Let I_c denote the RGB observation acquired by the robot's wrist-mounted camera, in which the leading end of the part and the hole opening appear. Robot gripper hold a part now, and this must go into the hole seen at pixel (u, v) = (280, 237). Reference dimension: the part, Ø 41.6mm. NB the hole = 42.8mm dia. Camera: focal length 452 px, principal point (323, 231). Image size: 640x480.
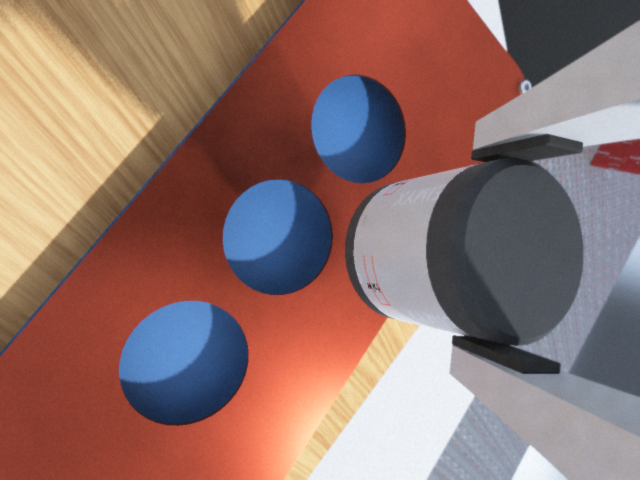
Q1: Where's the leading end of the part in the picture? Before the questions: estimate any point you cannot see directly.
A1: (399, 250)
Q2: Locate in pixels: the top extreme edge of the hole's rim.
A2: (288, 180)
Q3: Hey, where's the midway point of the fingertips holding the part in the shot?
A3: (477, 248)
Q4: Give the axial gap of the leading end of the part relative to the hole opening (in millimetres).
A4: 41
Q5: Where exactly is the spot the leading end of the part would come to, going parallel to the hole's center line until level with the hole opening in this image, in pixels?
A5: (340, 243)
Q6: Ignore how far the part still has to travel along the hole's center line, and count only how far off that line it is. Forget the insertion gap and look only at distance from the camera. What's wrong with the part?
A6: Too far from the camera.
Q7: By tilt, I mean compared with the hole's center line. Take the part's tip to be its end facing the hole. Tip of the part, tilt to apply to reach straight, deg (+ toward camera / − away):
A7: -2.0°
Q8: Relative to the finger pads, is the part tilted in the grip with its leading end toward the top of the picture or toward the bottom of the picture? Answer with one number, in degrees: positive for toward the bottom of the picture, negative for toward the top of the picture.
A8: 4.0
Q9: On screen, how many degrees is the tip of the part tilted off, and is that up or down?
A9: 4.3°, down
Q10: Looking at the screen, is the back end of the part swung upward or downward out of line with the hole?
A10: upward
